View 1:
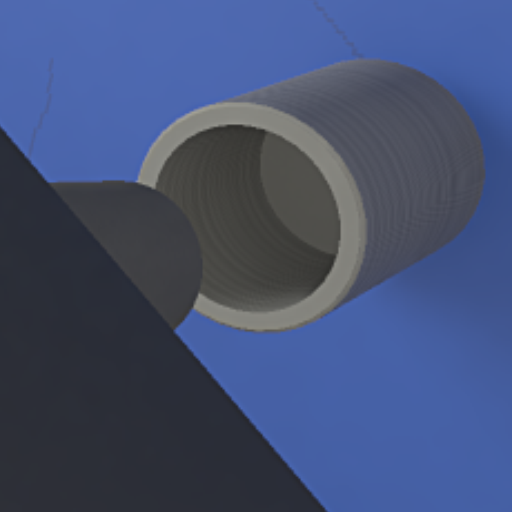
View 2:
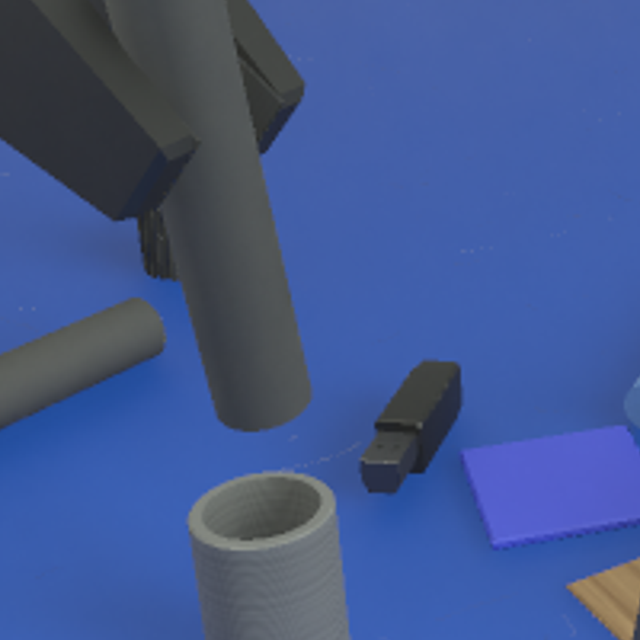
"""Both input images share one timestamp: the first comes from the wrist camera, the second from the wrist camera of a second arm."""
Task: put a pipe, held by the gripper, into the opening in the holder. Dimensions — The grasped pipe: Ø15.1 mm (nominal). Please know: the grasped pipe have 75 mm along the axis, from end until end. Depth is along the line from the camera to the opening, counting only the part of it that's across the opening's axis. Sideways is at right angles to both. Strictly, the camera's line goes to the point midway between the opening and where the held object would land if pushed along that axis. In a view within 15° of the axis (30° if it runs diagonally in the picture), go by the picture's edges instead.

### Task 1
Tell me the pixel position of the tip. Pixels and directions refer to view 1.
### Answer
[121, 262]
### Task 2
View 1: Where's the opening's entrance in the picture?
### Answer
[242, 219]
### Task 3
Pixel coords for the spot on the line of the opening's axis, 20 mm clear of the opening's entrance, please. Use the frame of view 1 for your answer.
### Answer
[139, 264]
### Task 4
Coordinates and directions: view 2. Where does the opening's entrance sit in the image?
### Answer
[261, 507]
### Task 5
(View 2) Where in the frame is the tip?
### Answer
[263, 400]
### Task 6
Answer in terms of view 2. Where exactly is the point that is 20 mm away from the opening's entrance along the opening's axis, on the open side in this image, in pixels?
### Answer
[247, 396]
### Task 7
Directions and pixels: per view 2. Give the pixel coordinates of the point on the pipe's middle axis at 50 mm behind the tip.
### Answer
[194, 118]
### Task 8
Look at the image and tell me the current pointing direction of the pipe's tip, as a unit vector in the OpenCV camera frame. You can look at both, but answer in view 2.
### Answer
[0.07, 0.84, 0.53]
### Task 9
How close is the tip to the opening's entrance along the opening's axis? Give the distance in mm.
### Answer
19 mm
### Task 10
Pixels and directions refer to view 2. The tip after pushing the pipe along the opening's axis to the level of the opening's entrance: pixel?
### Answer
[276, 505]
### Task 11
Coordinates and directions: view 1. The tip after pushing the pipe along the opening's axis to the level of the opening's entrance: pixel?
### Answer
[219, 220]
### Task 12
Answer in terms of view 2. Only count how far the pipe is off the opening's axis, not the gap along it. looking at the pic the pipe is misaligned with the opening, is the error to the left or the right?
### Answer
to the right
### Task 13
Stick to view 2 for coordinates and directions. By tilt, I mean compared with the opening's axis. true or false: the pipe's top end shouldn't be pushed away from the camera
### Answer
false
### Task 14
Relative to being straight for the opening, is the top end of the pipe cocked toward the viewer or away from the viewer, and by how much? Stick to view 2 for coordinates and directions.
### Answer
Toward the viewer, 10°
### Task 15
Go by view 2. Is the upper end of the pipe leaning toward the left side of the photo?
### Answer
Yes
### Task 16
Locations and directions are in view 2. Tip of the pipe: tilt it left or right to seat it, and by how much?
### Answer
Left by 5°
